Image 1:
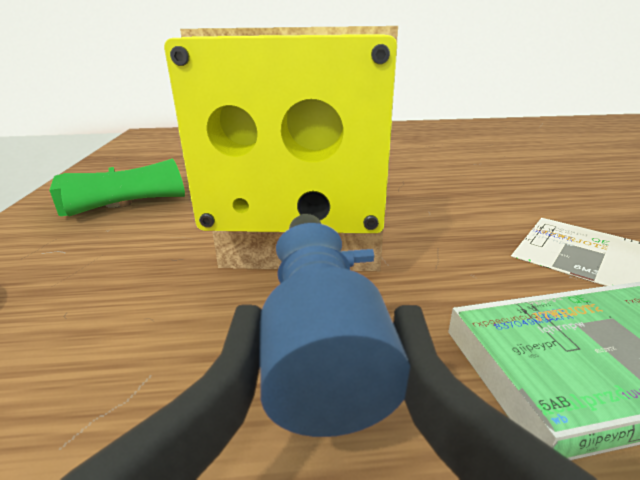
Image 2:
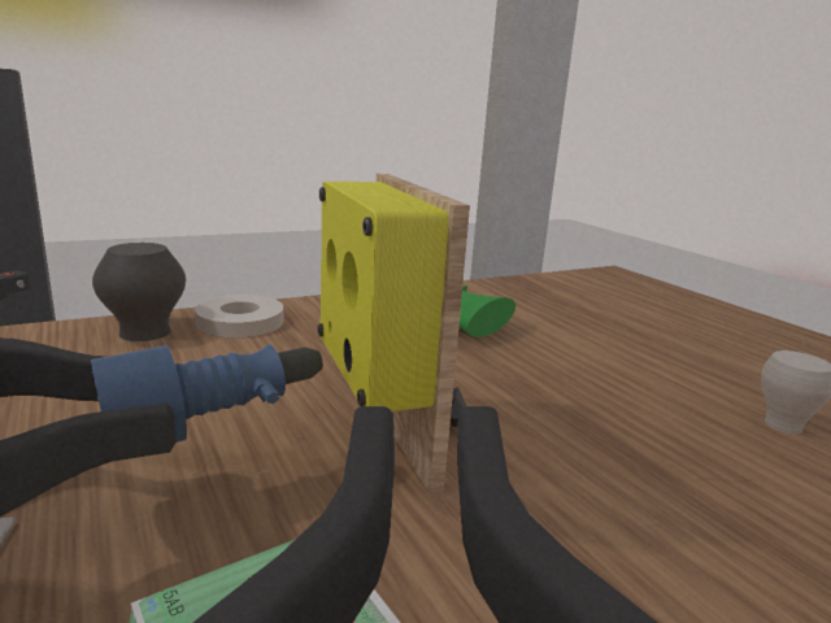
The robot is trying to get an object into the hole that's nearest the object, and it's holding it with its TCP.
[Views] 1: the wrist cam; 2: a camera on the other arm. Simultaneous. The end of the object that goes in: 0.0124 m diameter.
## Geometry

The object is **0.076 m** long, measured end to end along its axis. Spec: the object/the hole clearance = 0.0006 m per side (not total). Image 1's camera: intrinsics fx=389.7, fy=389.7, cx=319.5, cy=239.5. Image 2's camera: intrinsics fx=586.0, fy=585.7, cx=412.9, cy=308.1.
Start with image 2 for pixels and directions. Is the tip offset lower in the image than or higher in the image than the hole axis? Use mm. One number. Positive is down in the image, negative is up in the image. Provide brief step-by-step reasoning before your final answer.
Tip at (319, 360), hole at (347, 355)
Gap along the axis ≈ 10.6 mm
Pushed straight in, it lands at (345, 357)
Its miss has a component of 2.3 px down in the image
Scale that way ≈ 2.57 px/mm
Offset = 2.3 / 2.57 = 0.9 mm
=> +0.9
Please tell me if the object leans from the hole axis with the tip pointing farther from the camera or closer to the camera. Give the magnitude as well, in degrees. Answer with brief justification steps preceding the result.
If it were straight, the object would be seen about 79° from end-on
It's seen about 71° from end-on
Its back end leans 79 - 71 = 8° closer to the camera, so its tip points farther from the camera
=> Farther, 8°
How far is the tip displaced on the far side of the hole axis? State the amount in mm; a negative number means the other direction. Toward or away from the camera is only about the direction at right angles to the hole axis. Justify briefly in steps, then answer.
Image 2: tip at (319, 360), hole at (347, 355)
Image 1: tip at (304, 223), hole at (313, 206)
Let g be the gap along the axis, d the offset away from image 2's camera, and s the offset downward in image 2
s ≈ 0.9 mm
In image 2 it looks 11.1 mm out along the axis: 0.97 g + 0.24 d = 11.1
In image 1 it looks -2.3 mm across the axis (right is positive): -0.82 d + 0.57 s = -2.3
Solving: g = 10.6 mm, d = 3.4 mm
=> +3.4
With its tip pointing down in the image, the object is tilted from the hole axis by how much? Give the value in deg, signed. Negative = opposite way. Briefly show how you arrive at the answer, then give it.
Tip at (319, 360)
50 mm back along its center line: (183, 390)
If it were straight, that would be at (180, 372)
The difference has a component of 17.9 px down in the image
At about 2.86 px/mm, that's 17.9 / 2.86 = 6.3 mm
Its back end leans asin(6.3 / 50) = 7° that way, so its tip points up in the image
=> -7
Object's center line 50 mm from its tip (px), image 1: (321, 311)
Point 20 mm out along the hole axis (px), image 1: (309, 229)
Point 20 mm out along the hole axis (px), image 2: (295, 359)
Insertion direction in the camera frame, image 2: [0.93, -0.06, 0.35]
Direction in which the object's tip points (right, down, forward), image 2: [0.86, -0.17, 0.49]
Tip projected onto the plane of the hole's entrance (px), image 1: (306, 211)
